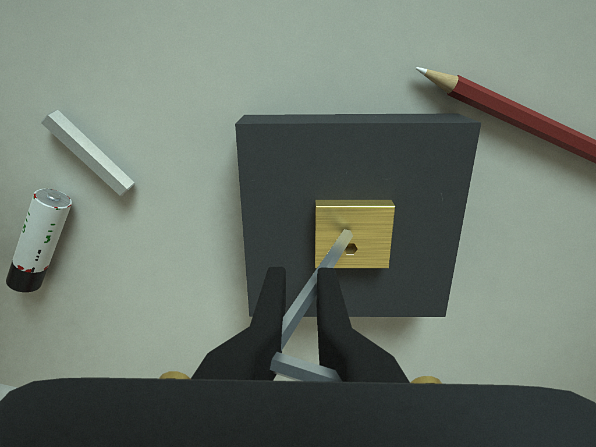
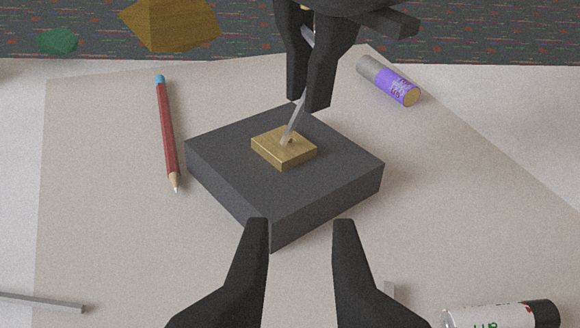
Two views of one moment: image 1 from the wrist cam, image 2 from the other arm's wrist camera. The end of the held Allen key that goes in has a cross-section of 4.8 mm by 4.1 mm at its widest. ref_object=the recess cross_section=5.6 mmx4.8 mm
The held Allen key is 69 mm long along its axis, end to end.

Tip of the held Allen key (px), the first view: (347,234)
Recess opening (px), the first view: (350,249)
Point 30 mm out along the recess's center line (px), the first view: (361,293)
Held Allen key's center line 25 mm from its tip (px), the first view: (325,267)
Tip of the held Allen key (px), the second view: (283,143)
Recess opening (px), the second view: (290,140)
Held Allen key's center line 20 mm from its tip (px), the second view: (294,121)
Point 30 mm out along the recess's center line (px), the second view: (293,95)
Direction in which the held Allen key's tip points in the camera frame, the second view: [-0.31, 0.55, 0.78]
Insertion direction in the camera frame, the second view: [-0.06, 0.78, 0.62]
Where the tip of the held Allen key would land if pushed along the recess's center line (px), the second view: (283,146)
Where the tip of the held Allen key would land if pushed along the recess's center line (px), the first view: (346,232)
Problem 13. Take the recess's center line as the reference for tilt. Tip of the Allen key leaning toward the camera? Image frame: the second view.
No
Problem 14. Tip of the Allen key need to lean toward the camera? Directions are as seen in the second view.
Yes
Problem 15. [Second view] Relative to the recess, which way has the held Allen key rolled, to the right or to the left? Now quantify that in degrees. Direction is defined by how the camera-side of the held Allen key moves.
0.9 deg left
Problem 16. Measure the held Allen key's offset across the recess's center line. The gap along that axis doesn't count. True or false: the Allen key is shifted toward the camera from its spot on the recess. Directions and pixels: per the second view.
True
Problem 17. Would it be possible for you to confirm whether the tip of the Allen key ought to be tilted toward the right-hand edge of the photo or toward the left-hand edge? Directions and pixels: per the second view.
It ought to be tilted toward the right-hand edge.
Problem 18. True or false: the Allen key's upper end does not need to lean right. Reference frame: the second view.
true
